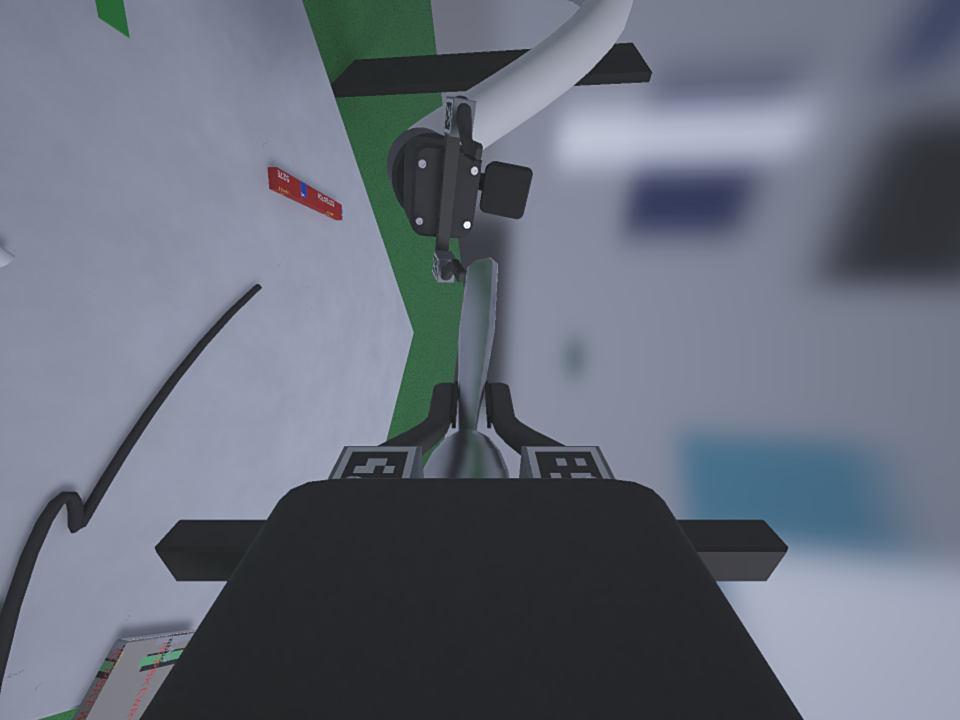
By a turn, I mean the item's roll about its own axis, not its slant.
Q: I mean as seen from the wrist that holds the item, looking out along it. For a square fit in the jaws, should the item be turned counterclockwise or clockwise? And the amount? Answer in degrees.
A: Clockwise, 17 degrees
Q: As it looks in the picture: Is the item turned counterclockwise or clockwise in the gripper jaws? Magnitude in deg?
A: Counterclockwise, 17 degrees
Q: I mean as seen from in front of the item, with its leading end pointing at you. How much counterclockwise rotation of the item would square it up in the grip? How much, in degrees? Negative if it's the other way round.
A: +17
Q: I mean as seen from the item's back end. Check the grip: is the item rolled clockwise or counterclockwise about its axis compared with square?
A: Counterclockwise
